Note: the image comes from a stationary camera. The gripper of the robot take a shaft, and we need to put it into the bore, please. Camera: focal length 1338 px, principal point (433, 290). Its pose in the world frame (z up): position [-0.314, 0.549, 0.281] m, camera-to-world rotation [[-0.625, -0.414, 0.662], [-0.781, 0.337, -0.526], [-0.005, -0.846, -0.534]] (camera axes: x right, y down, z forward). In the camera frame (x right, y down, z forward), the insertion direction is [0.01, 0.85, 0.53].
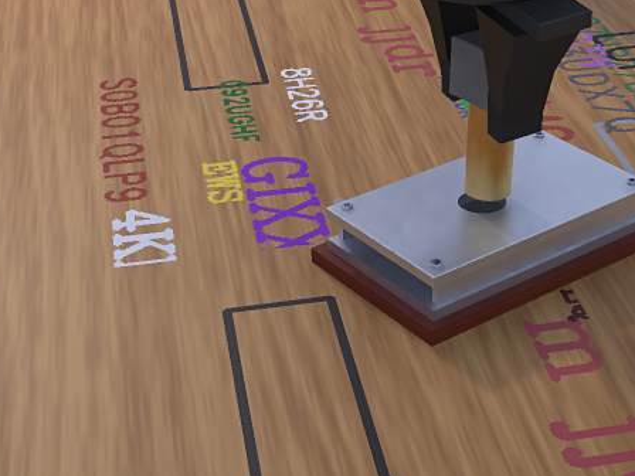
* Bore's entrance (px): (482, 201)
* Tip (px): (487, 194)
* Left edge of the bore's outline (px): (457, 201)
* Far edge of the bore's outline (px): (482, 190)
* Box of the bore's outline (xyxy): [457, 190, 506, 213]
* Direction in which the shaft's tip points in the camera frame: [-0.04, 0.87, 0.50]
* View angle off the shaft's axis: 64 deg
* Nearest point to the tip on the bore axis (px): (482, 195)
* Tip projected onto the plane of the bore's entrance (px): (487, 200)
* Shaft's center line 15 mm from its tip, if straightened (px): (488, 156)

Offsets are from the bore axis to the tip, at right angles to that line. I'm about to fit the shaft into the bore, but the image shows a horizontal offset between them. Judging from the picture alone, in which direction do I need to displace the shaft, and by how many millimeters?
Left, 1.9 mm.

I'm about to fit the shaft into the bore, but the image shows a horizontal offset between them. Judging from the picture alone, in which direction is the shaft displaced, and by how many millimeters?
Right, 1.9 mm.

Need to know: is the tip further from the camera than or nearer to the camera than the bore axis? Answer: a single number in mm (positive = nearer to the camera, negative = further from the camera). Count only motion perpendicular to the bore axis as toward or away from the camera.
-0.9

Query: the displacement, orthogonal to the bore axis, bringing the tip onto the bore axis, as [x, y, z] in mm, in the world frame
[0.5, 2.0, 0.0]

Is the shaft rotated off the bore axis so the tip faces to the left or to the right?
Left

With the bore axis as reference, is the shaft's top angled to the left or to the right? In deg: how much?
2 deg right

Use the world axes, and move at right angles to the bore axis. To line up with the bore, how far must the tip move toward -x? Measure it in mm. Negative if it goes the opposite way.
-0.5

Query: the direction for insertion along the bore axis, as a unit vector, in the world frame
[0.00, 0.00, -1.00]
